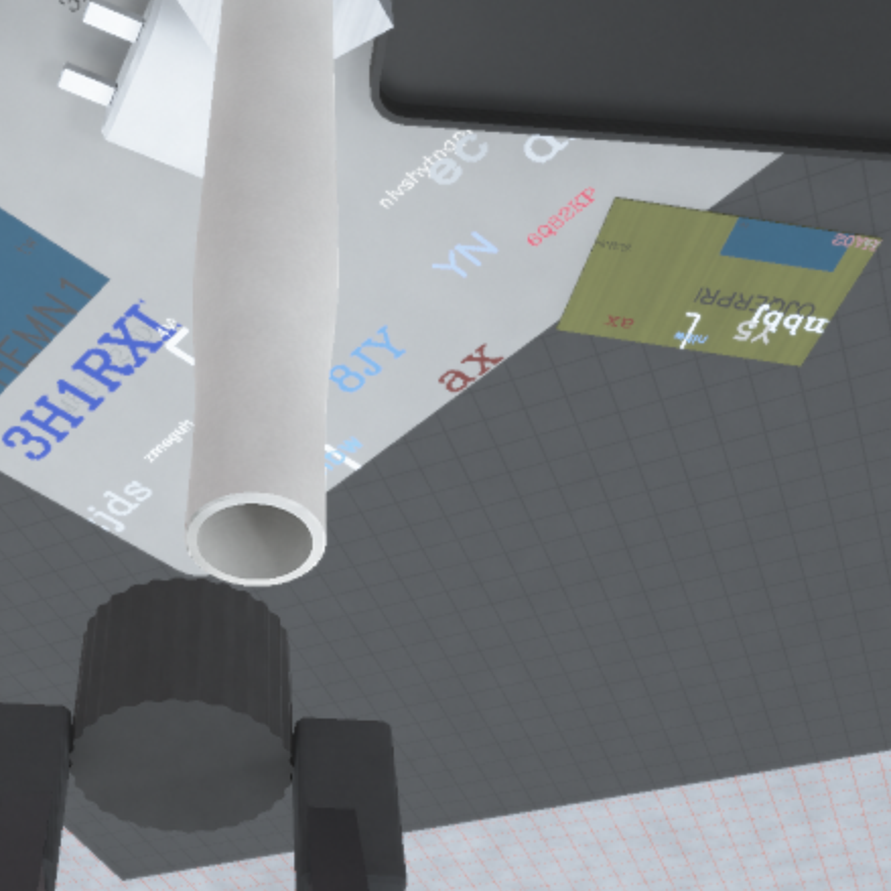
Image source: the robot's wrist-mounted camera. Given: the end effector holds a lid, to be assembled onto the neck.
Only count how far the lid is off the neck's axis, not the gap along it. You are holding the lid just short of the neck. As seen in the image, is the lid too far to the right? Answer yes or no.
No
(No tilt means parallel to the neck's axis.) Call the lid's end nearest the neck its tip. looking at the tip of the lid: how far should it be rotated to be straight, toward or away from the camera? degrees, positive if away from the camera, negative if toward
-4°
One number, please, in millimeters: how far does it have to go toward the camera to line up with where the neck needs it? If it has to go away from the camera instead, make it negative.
+4 mm
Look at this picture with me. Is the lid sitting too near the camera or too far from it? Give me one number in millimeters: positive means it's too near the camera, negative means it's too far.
-4 mm
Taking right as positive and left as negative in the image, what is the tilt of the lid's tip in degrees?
-2°
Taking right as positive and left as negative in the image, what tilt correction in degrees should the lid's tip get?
2°
